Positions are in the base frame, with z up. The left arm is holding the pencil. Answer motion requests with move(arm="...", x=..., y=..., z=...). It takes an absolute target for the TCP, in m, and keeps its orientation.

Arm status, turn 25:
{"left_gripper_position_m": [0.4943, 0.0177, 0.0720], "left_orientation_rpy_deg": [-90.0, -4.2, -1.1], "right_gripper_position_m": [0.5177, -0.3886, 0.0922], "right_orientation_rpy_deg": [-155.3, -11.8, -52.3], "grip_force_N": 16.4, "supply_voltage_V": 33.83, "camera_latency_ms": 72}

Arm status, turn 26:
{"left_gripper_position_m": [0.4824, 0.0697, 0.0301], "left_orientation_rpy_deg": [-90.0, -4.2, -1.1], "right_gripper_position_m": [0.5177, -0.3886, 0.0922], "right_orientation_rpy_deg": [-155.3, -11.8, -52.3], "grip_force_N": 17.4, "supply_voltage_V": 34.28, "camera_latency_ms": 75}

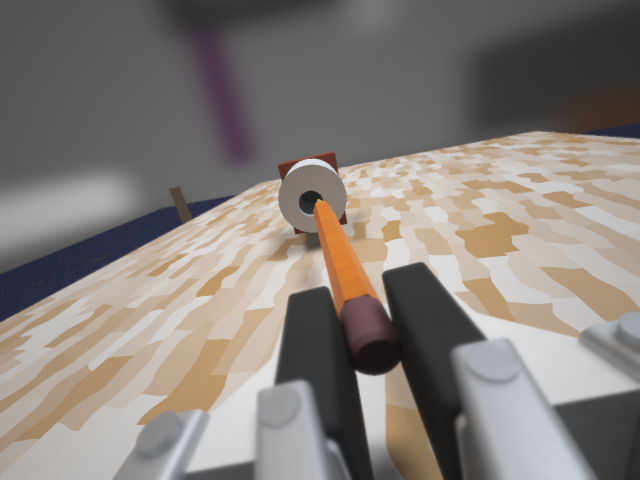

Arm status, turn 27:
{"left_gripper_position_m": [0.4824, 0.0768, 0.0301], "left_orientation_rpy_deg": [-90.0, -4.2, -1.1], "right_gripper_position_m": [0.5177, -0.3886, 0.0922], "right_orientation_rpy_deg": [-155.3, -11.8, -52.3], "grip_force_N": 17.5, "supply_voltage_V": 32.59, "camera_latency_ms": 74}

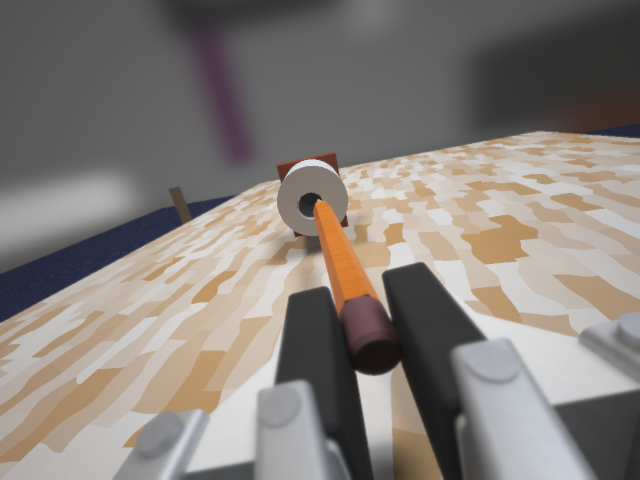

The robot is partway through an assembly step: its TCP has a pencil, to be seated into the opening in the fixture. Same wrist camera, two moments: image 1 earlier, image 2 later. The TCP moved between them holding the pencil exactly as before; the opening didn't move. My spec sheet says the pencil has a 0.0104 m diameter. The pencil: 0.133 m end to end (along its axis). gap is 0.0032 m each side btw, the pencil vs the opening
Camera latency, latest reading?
74 ms
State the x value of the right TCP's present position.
0.5177 m
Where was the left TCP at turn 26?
[0.4824, 0.0697, 0.0301]
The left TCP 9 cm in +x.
move(arm="left", x=0.5724, y=0.0768, z=0.0301)
